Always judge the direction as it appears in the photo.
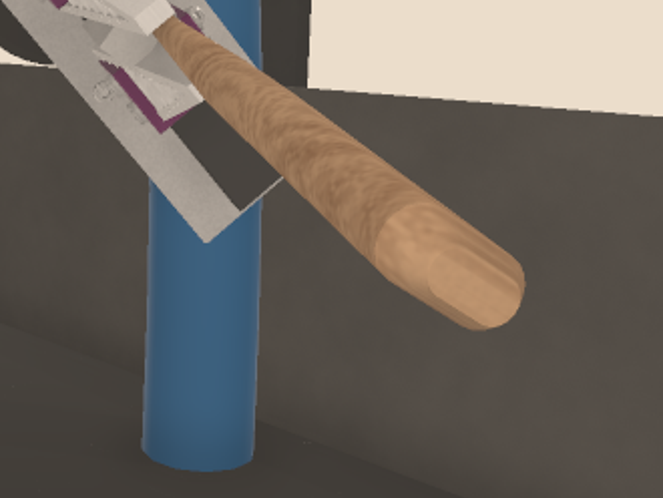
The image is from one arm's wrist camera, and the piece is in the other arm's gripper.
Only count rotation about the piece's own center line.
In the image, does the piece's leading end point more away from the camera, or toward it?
Toward

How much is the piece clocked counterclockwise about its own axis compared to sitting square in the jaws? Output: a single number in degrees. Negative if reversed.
17.2
